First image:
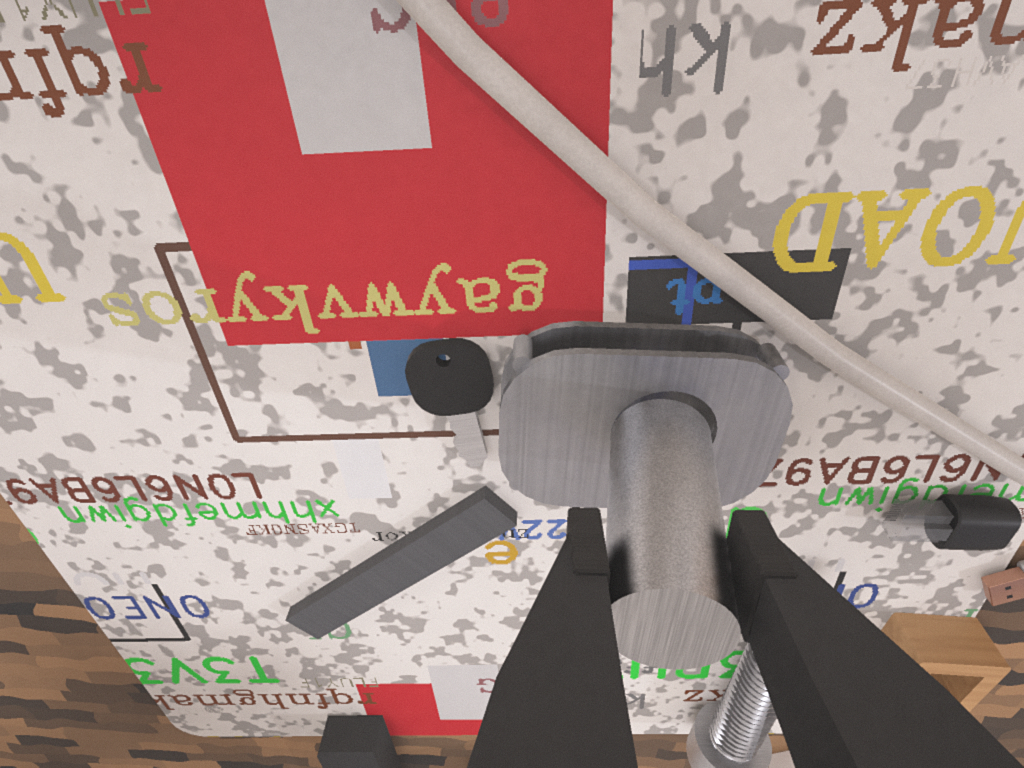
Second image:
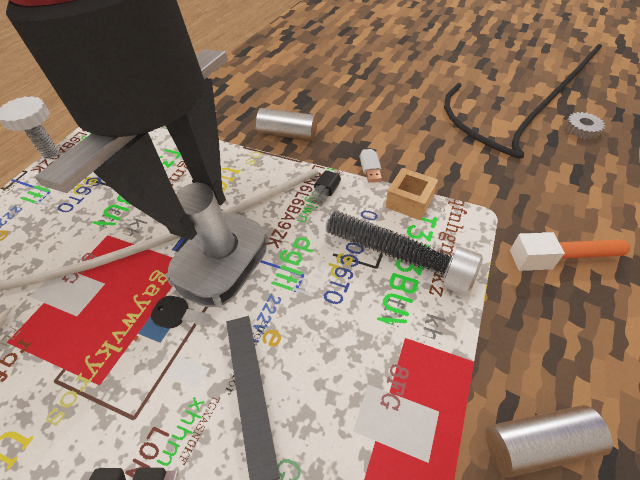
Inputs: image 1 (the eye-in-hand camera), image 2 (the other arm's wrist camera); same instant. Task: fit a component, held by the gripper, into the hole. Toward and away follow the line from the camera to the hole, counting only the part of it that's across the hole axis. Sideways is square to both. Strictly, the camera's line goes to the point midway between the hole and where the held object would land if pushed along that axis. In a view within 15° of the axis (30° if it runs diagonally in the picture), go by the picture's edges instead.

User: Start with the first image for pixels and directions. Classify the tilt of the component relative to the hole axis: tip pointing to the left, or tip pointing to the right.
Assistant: right

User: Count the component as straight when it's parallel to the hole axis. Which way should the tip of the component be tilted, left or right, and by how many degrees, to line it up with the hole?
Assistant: Left, 8 degrees

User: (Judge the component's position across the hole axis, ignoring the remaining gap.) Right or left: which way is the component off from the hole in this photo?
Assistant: It's off to the left.

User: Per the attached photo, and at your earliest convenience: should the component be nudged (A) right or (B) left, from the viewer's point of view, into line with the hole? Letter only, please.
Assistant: A

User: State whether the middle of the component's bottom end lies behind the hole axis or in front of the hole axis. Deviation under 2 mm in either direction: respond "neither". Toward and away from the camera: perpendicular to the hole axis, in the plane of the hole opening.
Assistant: neither
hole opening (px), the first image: [663, 434]
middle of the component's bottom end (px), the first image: [660, 438]
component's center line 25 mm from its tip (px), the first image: [663, 509]
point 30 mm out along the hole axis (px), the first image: [687, 520]
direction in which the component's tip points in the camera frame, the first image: [0.16, -0.58, 0.80]
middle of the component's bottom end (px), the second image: [217, 243]
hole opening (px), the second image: [219, 244]
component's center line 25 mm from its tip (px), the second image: [207, 225]
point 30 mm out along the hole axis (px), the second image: [210, 217]
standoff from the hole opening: 1.9 mm
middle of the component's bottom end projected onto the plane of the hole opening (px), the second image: [218, 245]
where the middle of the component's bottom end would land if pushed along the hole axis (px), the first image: [658, 433]
